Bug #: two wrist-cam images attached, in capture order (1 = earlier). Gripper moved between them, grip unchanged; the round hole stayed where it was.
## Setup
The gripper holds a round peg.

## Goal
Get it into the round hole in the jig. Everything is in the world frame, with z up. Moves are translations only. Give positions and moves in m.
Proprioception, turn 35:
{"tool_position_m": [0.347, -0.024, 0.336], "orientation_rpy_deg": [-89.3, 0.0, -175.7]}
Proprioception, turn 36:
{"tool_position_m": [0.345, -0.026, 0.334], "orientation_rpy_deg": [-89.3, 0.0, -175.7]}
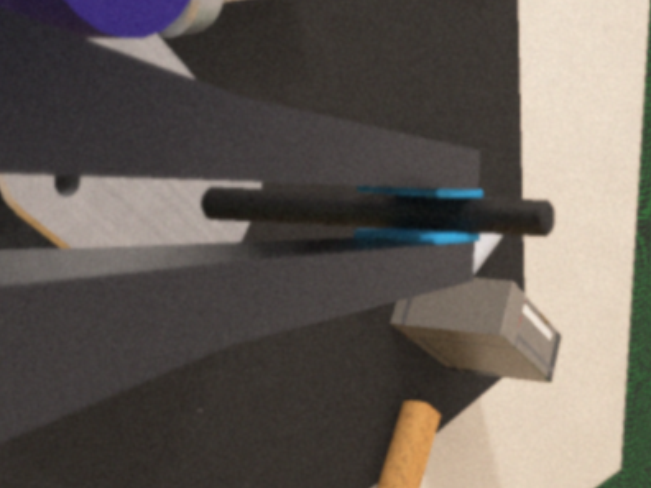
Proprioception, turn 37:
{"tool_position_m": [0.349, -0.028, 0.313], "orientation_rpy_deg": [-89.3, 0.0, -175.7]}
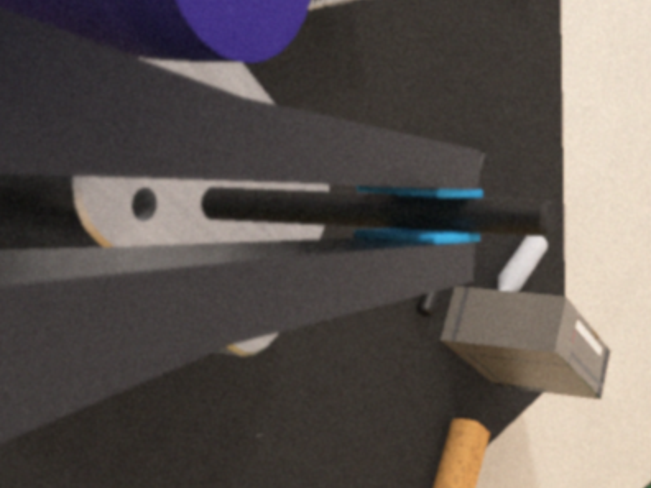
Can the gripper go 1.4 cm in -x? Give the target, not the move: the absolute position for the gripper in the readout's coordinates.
[0.335, -0.028, 0.313]
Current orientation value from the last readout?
[-89.3, 0.0, -175.7]
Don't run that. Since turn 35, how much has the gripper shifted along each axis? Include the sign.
[0.002, -0.004, -0.023]
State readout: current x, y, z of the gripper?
[0.349, -0.028, 0.313]
